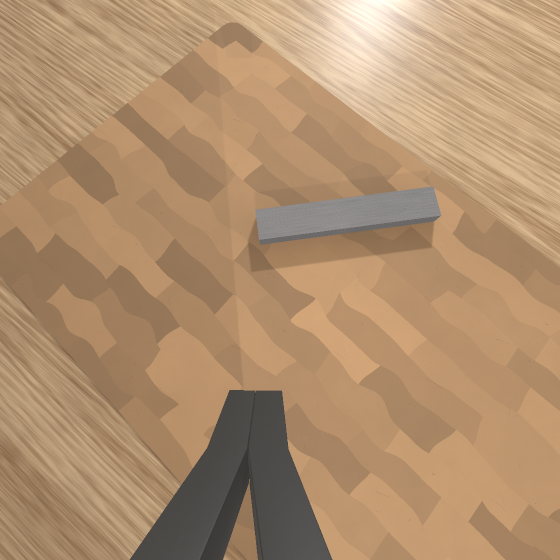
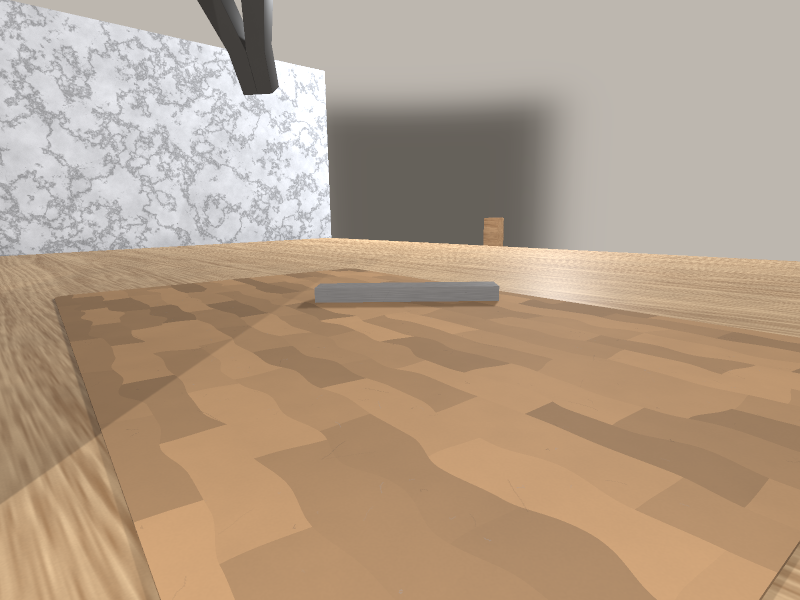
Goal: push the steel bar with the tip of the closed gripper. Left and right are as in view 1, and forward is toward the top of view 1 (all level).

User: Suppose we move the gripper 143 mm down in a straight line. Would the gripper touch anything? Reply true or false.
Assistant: false
